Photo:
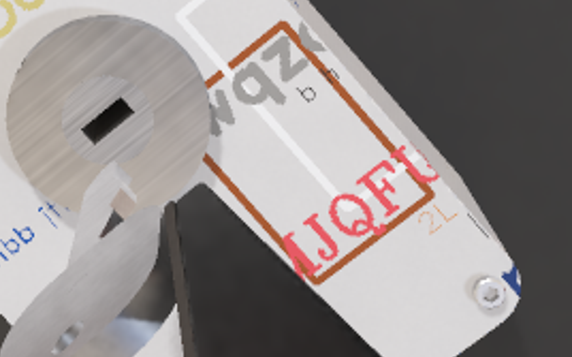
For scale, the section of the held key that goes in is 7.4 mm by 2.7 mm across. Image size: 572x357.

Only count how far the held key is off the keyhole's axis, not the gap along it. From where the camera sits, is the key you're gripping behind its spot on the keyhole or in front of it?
Behind
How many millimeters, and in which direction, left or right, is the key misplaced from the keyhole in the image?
2.0 mm, right
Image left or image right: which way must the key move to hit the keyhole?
Image left
